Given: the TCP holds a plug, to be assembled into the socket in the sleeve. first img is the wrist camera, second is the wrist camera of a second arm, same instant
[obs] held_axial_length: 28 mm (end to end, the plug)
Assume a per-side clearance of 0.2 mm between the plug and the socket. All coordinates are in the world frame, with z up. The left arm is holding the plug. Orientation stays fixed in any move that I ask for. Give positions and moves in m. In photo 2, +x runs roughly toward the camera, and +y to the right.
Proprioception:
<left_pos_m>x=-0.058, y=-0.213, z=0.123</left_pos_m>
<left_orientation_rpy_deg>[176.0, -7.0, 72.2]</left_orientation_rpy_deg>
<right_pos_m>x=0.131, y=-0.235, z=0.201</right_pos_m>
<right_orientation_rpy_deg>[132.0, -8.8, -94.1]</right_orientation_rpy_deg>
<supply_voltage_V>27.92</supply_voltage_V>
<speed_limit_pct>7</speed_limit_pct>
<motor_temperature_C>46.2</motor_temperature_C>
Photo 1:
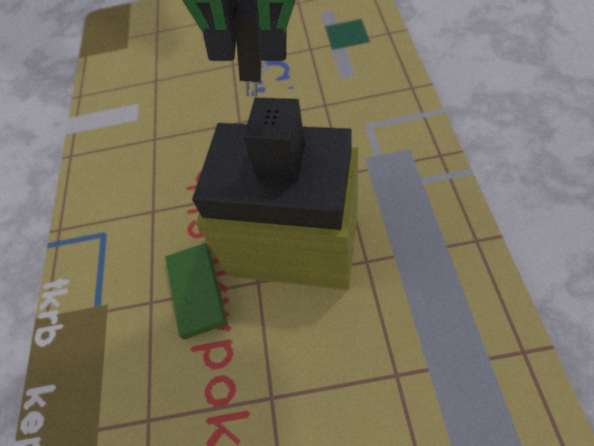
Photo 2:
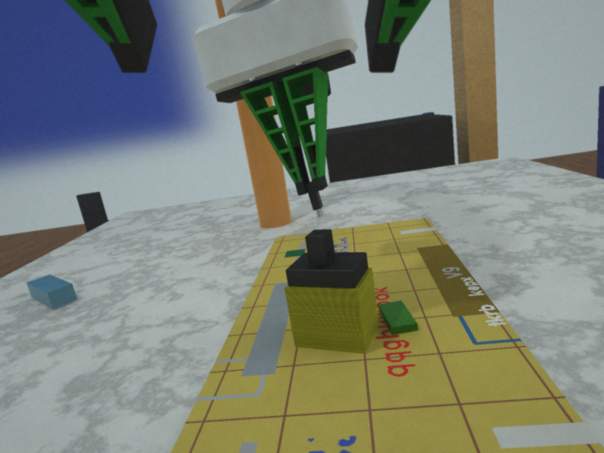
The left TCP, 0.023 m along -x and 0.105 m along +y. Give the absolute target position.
x=-0.081, y=-0.108, z=0.123
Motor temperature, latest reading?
46.2 C
